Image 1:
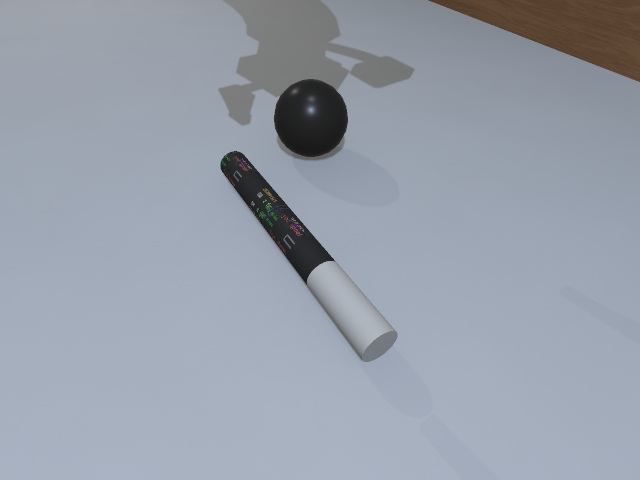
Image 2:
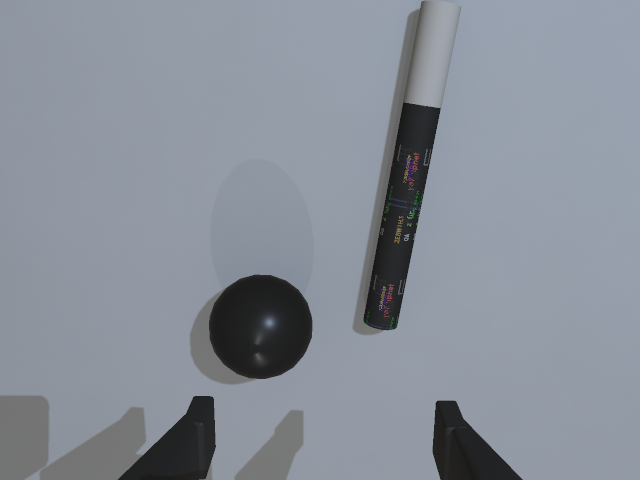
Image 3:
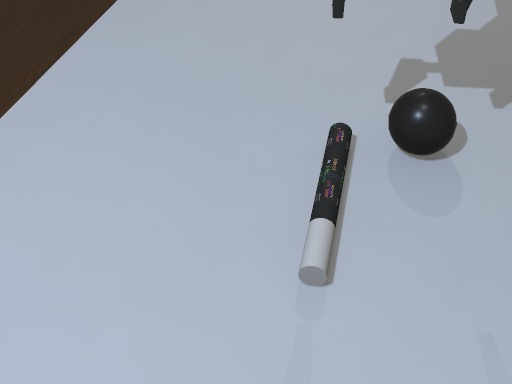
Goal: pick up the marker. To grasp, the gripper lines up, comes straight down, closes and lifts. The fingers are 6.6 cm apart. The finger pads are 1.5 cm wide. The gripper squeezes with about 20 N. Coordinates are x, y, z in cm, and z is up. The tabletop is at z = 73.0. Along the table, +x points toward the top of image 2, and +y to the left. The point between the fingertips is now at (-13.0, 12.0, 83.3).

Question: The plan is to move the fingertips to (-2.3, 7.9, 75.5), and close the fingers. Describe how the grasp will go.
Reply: The fingers miss it, and close on air.
